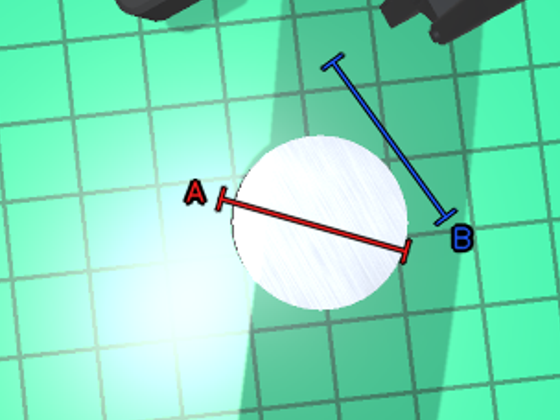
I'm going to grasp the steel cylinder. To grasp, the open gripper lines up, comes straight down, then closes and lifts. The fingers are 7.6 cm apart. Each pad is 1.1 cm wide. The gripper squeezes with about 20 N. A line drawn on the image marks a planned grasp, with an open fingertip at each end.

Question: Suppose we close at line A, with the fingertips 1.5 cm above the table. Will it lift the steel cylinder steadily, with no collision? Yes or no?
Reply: Yes
